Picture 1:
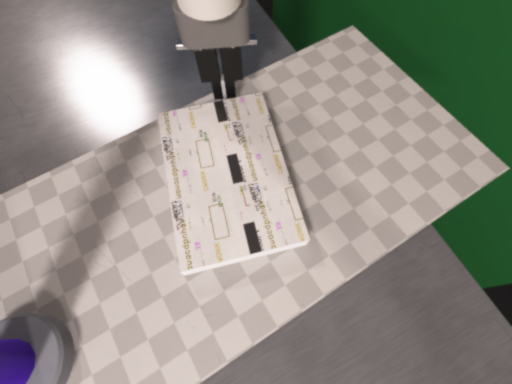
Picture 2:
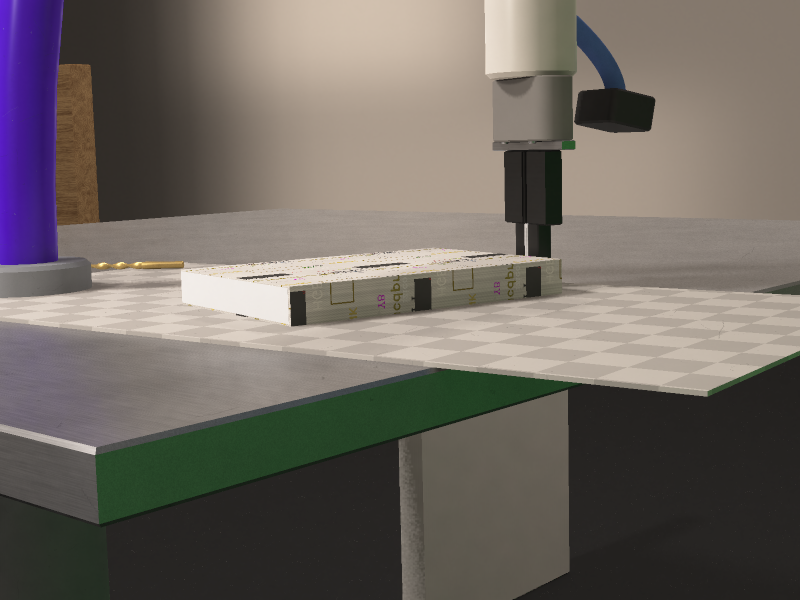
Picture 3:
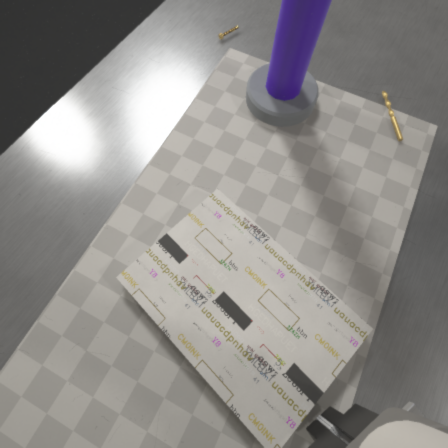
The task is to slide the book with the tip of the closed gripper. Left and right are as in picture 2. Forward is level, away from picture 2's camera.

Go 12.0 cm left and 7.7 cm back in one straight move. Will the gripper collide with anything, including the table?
Yes
